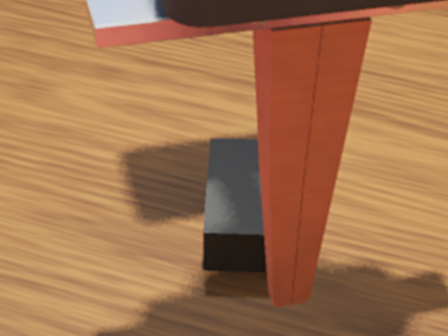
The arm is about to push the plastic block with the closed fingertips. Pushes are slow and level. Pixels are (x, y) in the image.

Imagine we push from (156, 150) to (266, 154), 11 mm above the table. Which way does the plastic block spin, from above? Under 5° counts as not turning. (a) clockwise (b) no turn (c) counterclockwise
a
